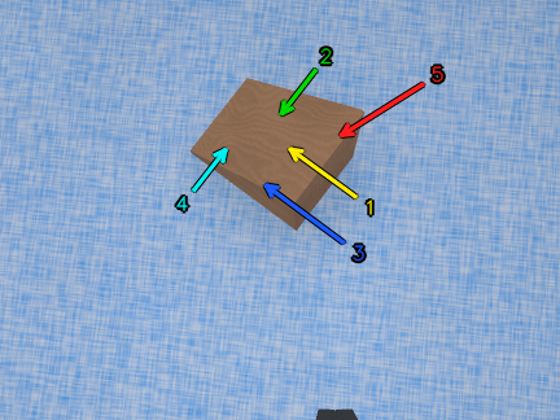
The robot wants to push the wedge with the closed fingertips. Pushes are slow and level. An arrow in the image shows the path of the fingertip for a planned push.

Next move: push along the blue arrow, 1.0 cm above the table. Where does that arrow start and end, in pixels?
From [343, 242] to [266, 185]

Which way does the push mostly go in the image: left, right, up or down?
left

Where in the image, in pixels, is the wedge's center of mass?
[285, 153]

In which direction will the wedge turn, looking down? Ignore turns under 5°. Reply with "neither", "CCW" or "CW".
CW
